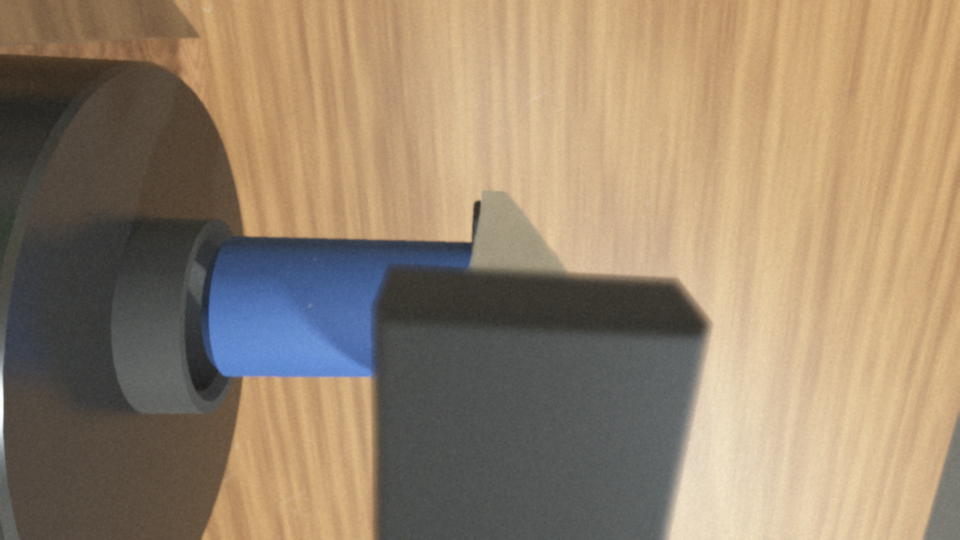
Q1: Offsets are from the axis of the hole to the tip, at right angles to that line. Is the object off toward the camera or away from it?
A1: toward
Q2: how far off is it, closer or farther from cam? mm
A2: closer, 2.8 mm
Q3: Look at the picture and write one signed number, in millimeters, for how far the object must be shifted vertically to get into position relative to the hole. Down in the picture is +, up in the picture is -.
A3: +1.9 mm
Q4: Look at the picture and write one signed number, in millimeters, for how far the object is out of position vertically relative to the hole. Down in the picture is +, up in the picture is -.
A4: -1.9 mm
